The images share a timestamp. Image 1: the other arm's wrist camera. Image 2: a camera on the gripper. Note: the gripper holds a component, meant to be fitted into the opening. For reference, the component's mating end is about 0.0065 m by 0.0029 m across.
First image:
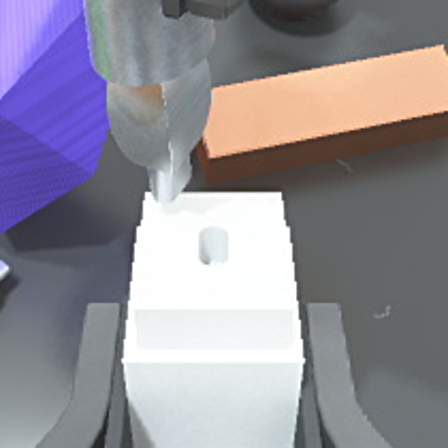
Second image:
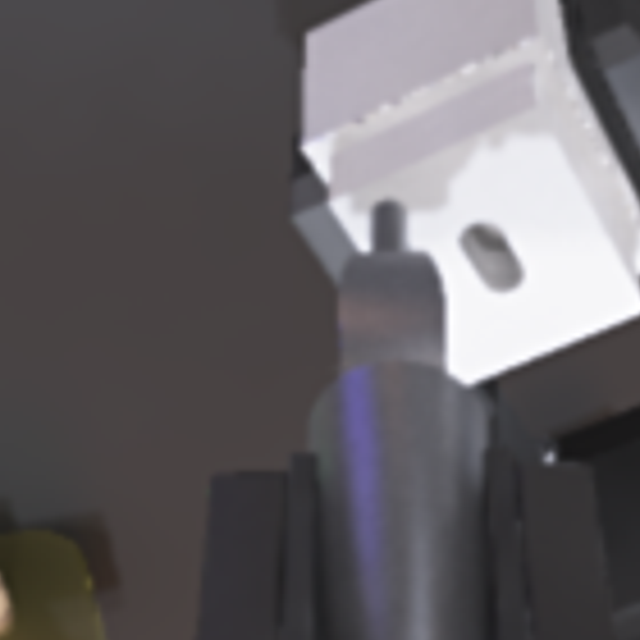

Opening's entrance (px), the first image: [213, 245]
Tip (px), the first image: [172, 186]
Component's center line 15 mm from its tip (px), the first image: [157, 77]
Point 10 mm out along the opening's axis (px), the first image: [213, 171]
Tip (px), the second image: [388, 231]
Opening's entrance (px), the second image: [492, 258]
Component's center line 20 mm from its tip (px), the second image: [398, 445]
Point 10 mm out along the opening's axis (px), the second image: [501, 341]
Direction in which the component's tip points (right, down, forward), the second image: [-0.04, -0.79, 0.61]
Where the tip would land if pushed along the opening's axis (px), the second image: [388, 210]
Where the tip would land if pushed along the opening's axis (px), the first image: [173, 205]
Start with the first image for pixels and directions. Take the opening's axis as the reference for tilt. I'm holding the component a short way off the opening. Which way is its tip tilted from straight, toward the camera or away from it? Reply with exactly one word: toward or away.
away
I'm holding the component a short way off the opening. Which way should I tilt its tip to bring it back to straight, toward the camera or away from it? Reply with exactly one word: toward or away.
toward
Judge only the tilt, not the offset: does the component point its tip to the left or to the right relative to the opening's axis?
Right
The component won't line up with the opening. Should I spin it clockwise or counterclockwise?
Spin it 27° counterclockwise.
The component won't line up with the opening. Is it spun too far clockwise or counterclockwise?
It's spun 27° too far clockwise.
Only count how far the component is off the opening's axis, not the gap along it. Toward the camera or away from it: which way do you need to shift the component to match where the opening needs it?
Toward
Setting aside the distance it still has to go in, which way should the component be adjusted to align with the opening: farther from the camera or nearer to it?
Nearer
